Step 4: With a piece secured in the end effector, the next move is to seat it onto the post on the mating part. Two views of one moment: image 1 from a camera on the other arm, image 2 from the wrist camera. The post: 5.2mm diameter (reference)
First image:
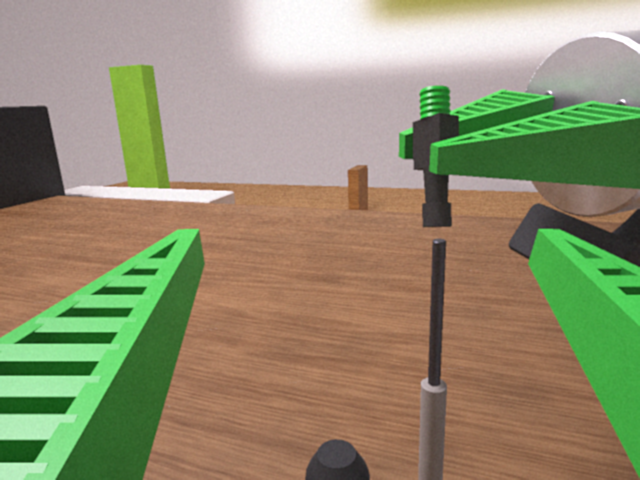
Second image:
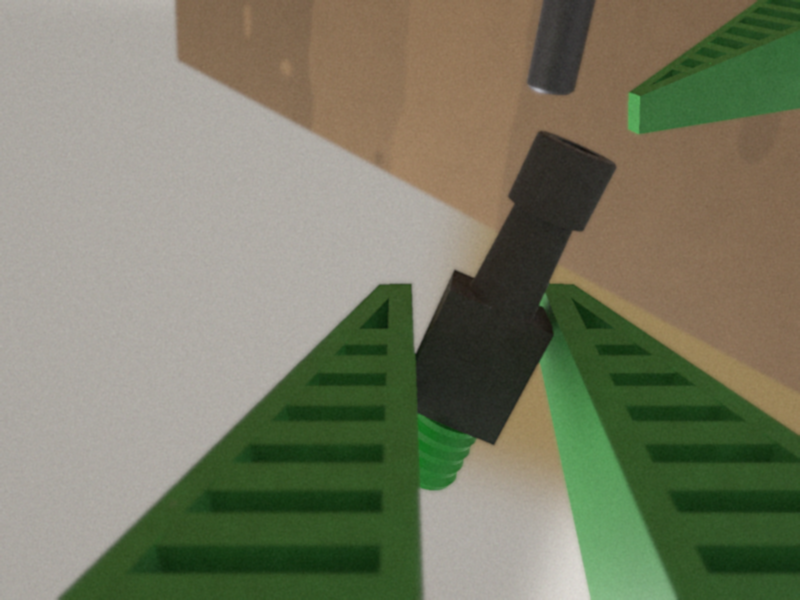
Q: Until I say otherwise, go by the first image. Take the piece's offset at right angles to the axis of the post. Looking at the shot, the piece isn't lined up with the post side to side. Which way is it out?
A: Left
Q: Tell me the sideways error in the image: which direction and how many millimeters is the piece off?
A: Left, 1.0 mm
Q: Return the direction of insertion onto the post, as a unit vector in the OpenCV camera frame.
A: [0.04, 0.96, 0.29]
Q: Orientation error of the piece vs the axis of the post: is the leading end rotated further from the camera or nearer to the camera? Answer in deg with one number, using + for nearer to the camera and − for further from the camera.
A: 16
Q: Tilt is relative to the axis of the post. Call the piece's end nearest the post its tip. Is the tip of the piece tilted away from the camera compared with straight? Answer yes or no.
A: no
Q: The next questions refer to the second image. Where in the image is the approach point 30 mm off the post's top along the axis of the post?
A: (498, 326)
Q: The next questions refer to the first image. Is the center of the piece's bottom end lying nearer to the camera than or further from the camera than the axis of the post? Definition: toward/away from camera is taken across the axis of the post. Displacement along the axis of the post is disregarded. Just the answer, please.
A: nearer
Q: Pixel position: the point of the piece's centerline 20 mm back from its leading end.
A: (436, 171)
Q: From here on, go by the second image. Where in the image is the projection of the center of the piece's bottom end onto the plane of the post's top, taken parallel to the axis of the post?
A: (593, 85)
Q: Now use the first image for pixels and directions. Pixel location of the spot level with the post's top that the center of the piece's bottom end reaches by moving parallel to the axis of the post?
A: (436, 246)
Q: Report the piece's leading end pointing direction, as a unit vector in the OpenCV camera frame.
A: [0.02, 1.00, 0.01]
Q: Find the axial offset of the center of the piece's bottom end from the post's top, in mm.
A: 7.3
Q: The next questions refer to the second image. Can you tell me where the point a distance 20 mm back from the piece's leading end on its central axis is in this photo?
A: (506, 291)
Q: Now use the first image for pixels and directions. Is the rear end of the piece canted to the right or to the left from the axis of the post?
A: left
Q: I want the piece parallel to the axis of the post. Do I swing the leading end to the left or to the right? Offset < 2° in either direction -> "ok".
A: left
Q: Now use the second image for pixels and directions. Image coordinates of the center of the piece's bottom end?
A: (578, 147)
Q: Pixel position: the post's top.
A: (549, 89)
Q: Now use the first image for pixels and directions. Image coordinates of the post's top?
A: (439, 240)
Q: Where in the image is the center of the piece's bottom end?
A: (437, 227)
